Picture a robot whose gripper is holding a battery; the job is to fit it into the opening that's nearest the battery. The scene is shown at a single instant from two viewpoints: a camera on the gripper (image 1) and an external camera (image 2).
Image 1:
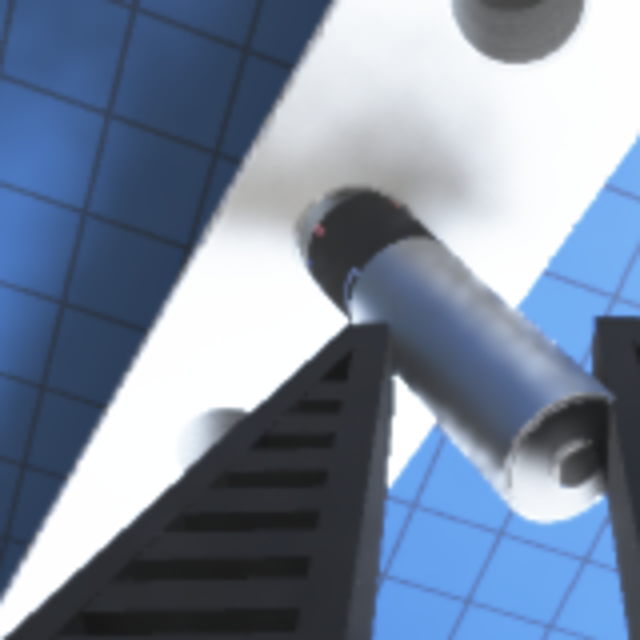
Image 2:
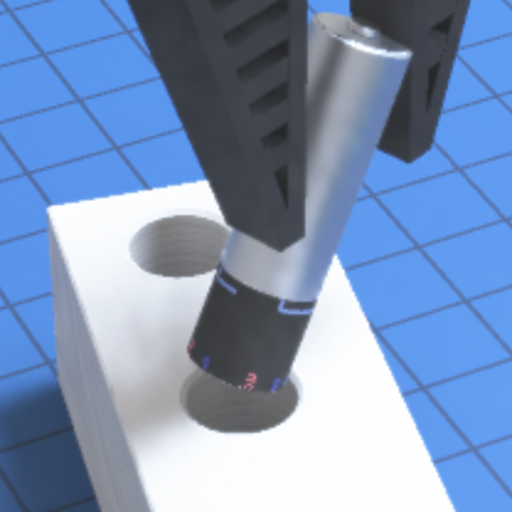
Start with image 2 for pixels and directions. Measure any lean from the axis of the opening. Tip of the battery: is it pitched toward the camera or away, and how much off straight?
Toward, 18°
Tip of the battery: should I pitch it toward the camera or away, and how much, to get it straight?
Away, 18°
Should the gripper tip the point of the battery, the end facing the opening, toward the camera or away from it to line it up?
Away from it
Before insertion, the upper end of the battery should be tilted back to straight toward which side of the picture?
Left
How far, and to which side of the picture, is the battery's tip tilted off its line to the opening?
22° to the left
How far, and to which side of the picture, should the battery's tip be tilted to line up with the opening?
22° to the right
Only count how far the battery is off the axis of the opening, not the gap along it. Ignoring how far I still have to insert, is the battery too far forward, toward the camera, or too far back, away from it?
It's too far back.
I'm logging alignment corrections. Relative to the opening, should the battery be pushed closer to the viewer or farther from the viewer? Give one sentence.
It should be pushed closer to the viewer.
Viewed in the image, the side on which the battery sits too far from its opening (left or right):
Left
